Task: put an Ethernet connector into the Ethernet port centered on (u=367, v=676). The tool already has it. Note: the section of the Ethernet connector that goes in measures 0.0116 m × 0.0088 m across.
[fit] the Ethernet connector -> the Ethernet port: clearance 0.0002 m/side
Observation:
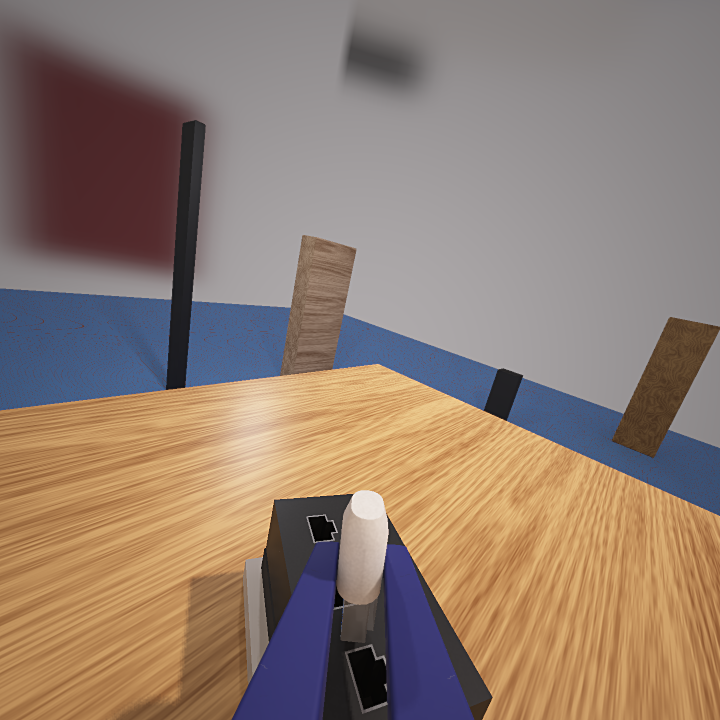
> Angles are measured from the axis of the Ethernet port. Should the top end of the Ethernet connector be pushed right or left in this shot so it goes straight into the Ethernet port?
Right.
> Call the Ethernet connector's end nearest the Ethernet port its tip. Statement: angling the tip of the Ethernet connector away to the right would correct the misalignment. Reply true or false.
false
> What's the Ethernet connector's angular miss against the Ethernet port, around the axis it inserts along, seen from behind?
23 degrees clockwise
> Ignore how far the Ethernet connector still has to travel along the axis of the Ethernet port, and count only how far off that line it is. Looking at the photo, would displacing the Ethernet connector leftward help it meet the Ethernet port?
No
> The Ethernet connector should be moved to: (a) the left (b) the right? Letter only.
b
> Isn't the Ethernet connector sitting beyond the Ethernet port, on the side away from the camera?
Yes
